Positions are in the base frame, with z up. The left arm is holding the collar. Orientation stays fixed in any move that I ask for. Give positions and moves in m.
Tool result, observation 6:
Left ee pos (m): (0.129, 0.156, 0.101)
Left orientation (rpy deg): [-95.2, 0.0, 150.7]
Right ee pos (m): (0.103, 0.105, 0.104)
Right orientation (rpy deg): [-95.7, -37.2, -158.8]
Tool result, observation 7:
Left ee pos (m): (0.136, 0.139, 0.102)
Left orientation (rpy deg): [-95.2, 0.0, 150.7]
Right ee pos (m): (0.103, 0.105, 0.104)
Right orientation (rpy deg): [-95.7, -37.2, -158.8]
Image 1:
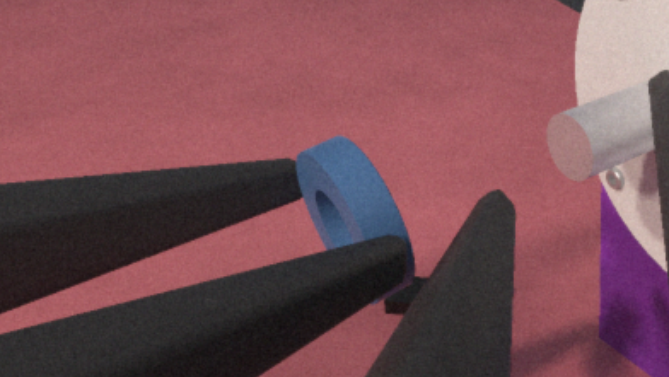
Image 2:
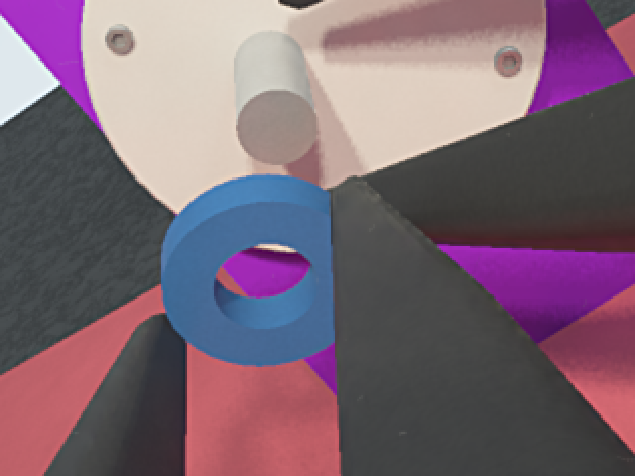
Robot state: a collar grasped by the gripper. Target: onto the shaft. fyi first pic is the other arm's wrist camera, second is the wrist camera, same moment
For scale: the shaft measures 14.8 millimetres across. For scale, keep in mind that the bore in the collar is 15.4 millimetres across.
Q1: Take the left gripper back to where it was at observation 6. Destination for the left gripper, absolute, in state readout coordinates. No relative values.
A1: (0.129, 0.156, 0.101)
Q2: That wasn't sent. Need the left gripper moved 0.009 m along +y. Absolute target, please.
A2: (0.136, 0.148, 0.102)
